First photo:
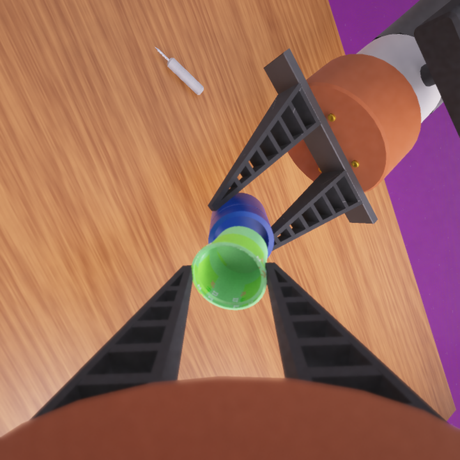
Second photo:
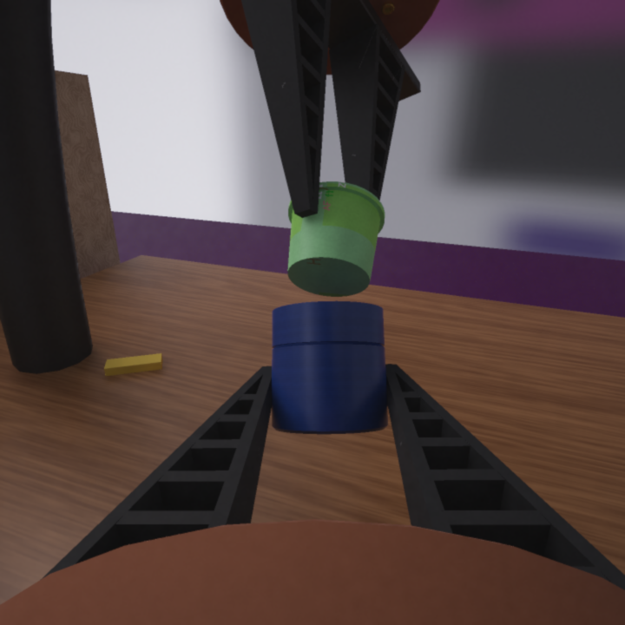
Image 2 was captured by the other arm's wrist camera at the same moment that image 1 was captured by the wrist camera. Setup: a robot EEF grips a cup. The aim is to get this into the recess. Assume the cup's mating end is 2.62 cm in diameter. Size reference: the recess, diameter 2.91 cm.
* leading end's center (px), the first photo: (241, 250)
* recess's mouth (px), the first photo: (241, 242)
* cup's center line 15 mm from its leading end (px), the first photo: (233, 266)
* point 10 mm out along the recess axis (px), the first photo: (241, 250)
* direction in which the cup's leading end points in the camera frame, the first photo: [0.26, -0.40, 0.88]
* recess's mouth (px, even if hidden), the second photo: (327, 311)
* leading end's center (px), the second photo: (328, 278)
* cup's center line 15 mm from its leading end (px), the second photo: (333, 238)
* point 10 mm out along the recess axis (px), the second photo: (326, 280)
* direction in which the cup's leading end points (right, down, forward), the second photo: [-0.12, 0.91, -0.39]
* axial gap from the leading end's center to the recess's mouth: 10.7 mm
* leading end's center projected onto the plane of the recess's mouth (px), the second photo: (329, 311)
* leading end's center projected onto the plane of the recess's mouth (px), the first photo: (240, 241)
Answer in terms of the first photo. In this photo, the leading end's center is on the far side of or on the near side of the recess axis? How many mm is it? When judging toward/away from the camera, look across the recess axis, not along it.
0.4 mm to the near side
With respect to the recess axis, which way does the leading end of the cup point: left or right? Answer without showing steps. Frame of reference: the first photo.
right
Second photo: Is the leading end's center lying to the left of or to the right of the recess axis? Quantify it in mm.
0.6 mm right
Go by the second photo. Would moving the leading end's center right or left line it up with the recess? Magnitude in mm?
0.6 mm left
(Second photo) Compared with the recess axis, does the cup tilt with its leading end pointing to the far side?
no
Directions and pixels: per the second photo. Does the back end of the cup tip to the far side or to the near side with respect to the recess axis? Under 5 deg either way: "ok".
far side
